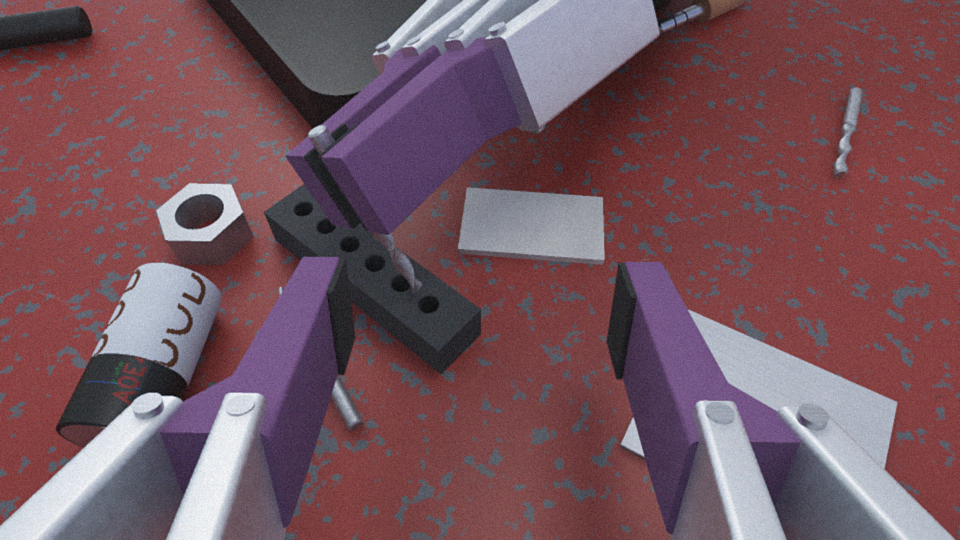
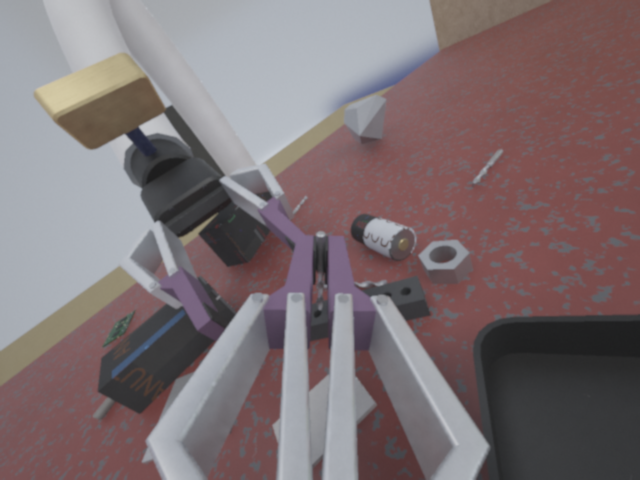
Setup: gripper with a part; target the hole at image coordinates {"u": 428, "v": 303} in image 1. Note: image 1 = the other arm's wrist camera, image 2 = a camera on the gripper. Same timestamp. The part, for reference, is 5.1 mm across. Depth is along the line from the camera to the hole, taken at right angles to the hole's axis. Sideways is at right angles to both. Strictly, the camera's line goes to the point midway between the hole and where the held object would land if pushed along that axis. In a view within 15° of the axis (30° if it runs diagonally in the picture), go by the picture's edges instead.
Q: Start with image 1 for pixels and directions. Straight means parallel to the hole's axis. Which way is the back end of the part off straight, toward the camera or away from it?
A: Away from the camera, by 19°.

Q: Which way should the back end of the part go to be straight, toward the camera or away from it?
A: Toward the camera, by 19°.

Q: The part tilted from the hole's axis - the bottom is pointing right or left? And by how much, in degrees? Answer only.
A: right, 20°

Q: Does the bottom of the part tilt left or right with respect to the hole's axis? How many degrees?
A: right, 20°

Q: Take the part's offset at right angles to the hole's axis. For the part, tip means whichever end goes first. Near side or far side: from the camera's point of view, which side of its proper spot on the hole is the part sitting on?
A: Far side

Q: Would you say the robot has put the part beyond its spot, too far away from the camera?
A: Yes

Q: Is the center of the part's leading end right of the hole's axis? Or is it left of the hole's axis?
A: left
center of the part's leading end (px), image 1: (416, 288)
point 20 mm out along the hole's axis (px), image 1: (423, 264)
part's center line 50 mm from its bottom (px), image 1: (328, 149)
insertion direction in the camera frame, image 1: [0.00, 0.59, 0.81]
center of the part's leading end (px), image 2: (319, 307)
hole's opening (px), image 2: (317, 313)
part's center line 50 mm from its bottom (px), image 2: (320, 242)
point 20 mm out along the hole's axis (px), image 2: (302, 293)
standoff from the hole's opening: 4.6 mm
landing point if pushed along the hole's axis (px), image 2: (322, 311)
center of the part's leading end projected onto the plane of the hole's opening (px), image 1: (418, 297)

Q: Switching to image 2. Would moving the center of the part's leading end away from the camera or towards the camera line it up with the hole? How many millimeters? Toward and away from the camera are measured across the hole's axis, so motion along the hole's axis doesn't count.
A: away, 2.0 mm

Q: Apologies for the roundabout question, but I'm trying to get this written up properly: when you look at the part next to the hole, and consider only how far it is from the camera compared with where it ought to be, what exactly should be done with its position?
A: Move it farther from the camera
